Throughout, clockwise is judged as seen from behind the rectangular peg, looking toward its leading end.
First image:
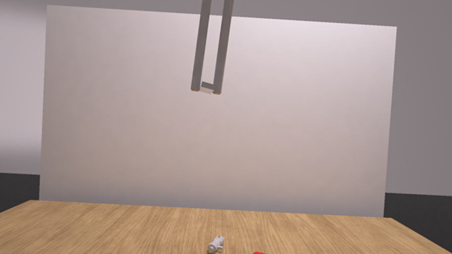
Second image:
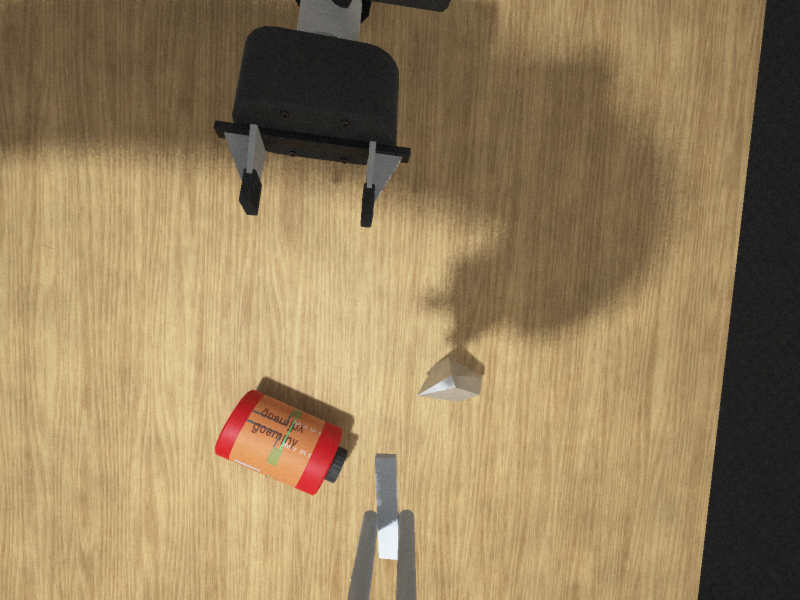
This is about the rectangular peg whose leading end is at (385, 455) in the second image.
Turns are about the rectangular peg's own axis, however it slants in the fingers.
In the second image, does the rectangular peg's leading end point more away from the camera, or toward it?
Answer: toward

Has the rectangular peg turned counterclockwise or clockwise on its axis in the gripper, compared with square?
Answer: counterclockwise
